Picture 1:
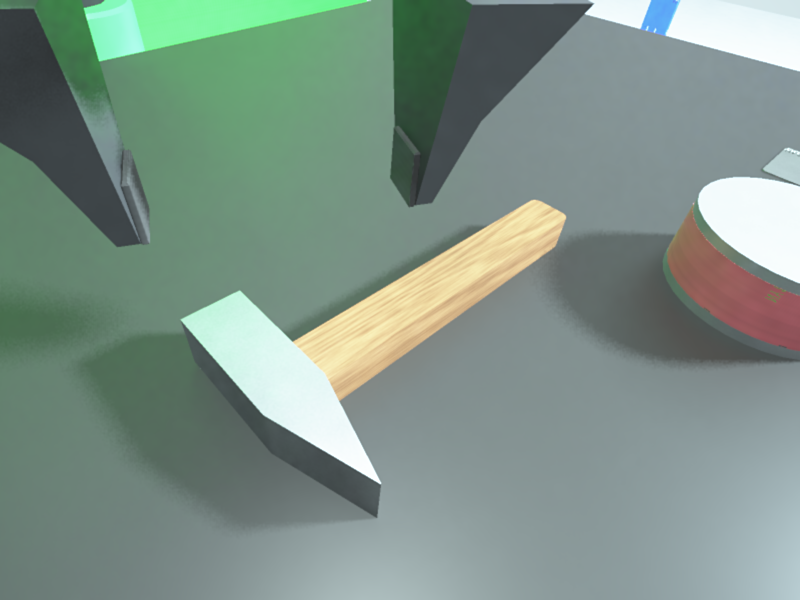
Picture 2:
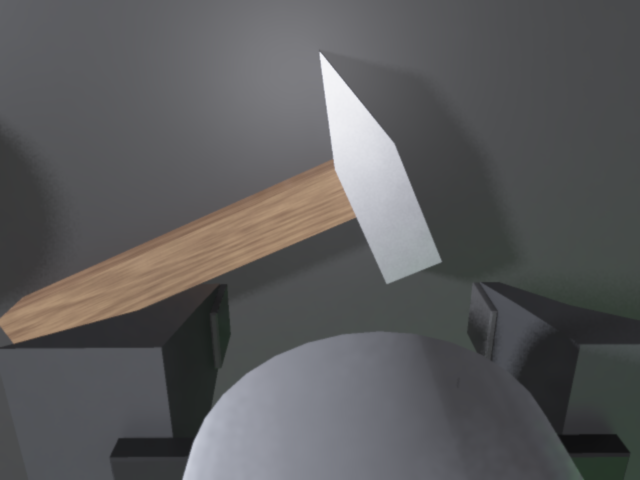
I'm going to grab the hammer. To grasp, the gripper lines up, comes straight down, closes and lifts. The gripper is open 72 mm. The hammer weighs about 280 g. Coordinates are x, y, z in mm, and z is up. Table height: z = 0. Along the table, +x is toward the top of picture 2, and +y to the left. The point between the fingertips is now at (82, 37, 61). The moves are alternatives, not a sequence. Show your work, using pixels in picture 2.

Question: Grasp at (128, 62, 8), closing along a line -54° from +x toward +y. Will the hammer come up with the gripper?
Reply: Open fingertips: (200, 181) and (357, 61)
Their height above the table: 8 mm
Way in: clear.
The fingers overlap it by 14 mm from their tips.
Width at the pads: 10 mm
Once gripped, the pads press on it about 15° from head-on.
Weight: about 280 g
Center of mass: (354, 192), 40 mm horizontally from the middle of where it's gripped
The pads can hold that.
Answer: Yes.

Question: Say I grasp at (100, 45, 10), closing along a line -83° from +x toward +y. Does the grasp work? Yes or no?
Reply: Open fingertips: (227, 211) and (417, 187)
Their height above the table: 10 mm
Way in: a finger hits the hammer at (224, 237).
Answer: No

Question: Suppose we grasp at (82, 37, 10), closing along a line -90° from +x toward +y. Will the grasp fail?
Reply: Open fingertips: (248, 245) and (434, 244)
Their height above the table: 10 mm
Way in: a finger hits the hammer at (440, 261).
Answer: Yes.

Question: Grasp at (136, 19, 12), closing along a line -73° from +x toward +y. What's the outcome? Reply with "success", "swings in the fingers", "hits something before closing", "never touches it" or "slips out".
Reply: Open fingertips: (299, 131) and (500, 69)
Their height above the table: 12 mm
Way in: clear.
The fingers overlap it by 10 mm from their tips.
Width at the pads: 17 mm
Once gripped, the pads press on it about 15° from head-on.
Weight: about 280 g
Center of mass: (354, 192), 28 mm horizontally from the middle of where it's gripped
The pads can hold that.
Answer: success
